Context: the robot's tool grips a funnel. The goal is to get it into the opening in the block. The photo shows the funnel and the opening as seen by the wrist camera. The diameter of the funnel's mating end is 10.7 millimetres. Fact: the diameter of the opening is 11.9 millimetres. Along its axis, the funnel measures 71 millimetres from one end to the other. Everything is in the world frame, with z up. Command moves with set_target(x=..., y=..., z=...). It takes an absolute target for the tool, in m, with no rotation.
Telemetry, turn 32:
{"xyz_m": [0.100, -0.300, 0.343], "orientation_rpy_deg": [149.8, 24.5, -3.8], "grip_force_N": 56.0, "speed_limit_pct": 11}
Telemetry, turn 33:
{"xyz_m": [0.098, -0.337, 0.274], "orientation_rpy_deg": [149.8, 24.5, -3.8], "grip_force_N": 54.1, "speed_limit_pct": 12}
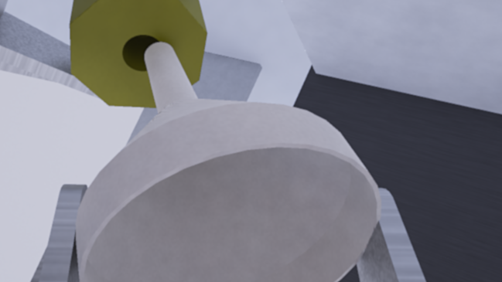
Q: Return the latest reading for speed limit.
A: 12%
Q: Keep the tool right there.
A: set_target(x=0.098, y=-0.337, z=0.274)
